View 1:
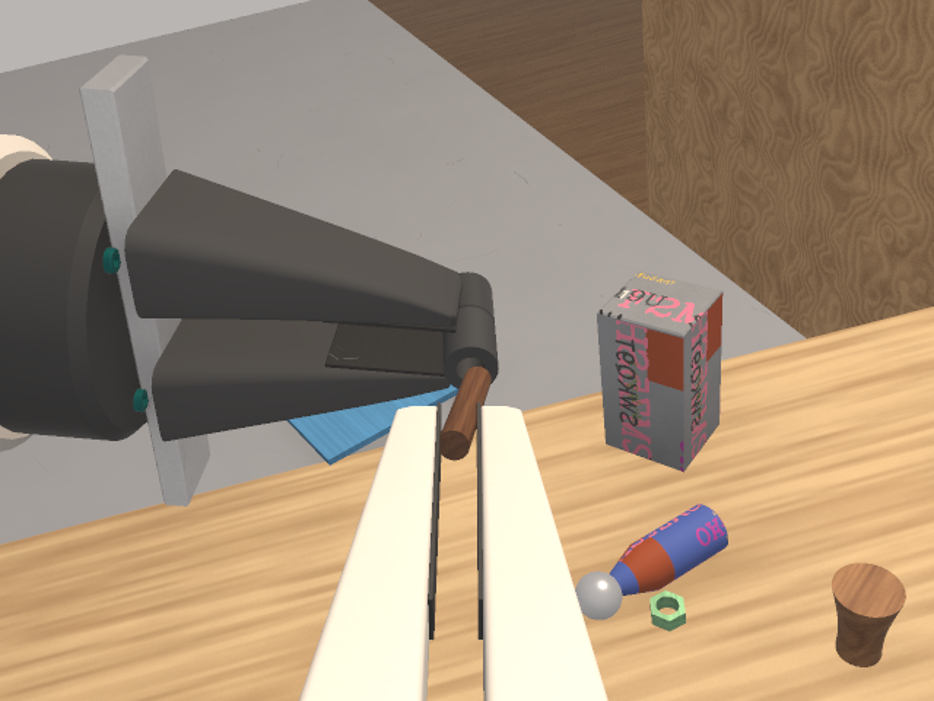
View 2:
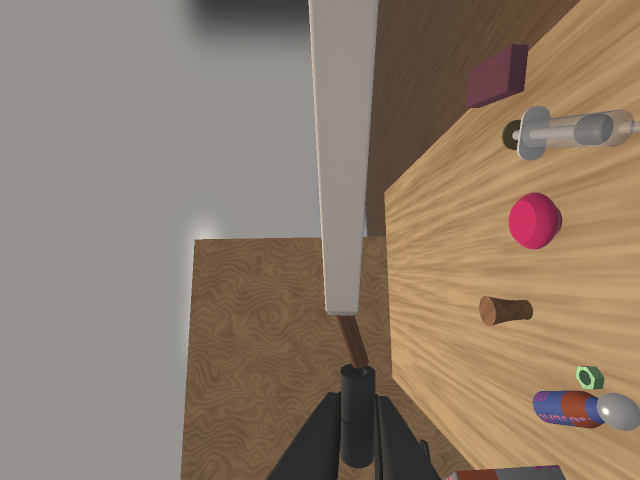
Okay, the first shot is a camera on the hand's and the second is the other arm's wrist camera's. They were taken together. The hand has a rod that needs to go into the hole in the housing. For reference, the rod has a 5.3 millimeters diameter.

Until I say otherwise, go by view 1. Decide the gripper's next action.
Swing the rod's rear end 9 degrees right and 17 degrees to the far side, pivoting on its tip. Shift the rod 1 mm left and 1 mm to the near side. Then guide it straight in.
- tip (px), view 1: (477, 379)
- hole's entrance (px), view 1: (470, 369)
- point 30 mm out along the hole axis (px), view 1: (475, 476)
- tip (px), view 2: (360, 362)
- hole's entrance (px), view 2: (357, 371)
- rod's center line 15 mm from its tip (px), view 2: (347, 321)
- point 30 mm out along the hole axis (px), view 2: (359, 276)
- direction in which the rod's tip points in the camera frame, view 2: [0.30, 0.93, 0.23]
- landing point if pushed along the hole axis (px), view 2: (360, 369)
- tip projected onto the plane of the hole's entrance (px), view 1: (477, 372)
